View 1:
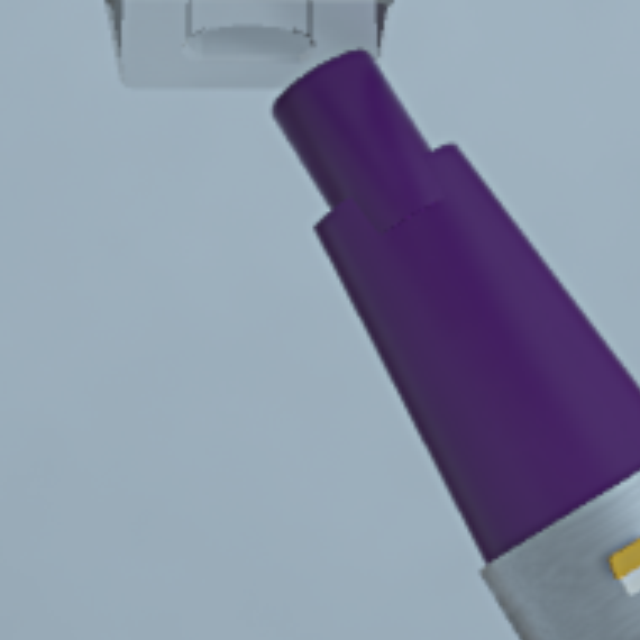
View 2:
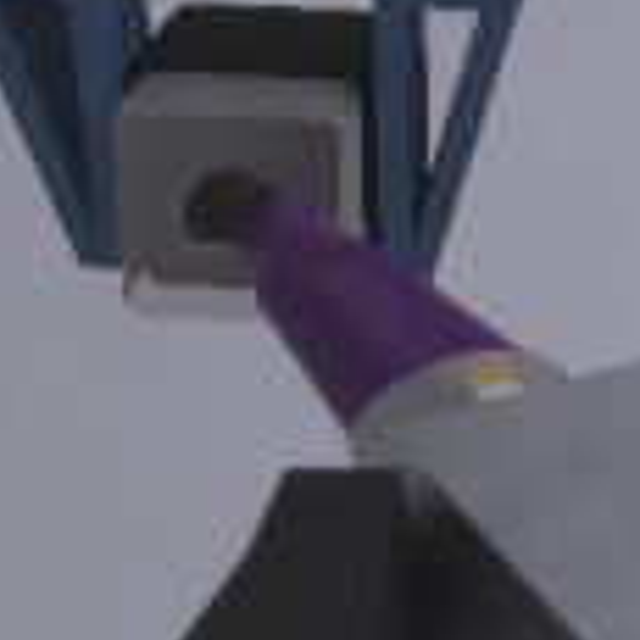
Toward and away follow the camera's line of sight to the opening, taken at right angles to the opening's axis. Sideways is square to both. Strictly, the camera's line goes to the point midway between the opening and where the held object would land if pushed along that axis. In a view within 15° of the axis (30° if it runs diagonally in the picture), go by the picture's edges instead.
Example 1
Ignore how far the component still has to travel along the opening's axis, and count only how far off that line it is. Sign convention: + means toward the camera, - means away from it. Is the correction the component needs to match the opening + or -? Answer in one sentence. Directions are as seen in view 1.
The correction is +.
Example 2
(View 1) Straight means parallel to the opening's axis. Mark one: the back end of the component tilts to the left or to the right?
right
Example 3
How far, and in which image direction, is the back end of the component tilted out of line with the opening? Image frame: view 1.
30° to the right
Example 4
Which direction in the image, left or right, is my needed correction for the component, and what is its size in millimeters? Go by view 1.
Left, 4.3 mm
